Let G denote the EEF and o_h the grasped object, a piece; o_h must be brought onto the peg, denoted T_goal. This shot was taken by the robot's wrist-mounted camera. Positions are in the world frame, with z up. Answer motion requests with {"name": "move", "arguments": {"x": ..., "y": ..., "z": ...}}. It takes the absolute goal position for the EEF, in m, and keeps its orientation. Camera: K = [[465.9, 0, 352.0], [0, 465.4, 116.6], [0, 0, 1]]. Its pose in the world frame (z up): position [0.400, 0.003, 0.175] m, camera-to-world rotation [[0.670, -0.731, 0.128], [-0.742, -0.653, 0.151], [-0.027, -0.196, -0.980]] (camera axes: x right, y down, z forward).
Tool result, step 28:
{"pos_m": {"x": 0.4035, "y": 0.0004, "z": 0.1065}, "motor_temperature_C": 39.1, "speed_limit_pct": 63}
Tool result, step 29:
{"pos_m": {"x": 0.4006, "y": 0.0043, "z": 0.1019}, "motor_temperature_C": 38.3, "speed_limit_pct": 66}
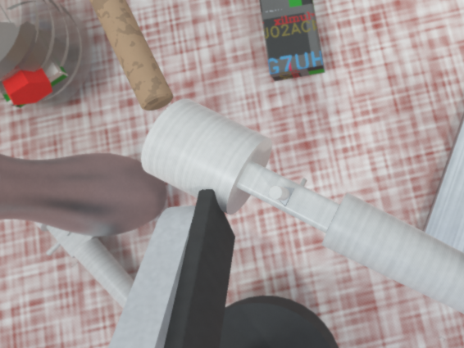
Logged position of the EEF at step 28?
{"x": 0.4035, "y": 0.0004, "z": 0.1065}

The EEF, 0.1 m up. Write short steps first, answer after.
Now at {"x": 0.4006, "y": 0.0043, "z": 0.1019}
Move by {"x": 0.0000, "y": 0.0000, "z": 0.1000}
x: 0.4006 + 0.0000 = 0.4006
y: 0.0043 + 0.0000 = 0.0043
z: 0.1019 + 0.1000 = 0.2019
Final answer: {"name": "move", "arguments": {"x": 0.4006, "y": 0.0043, "z": 0.2019}}
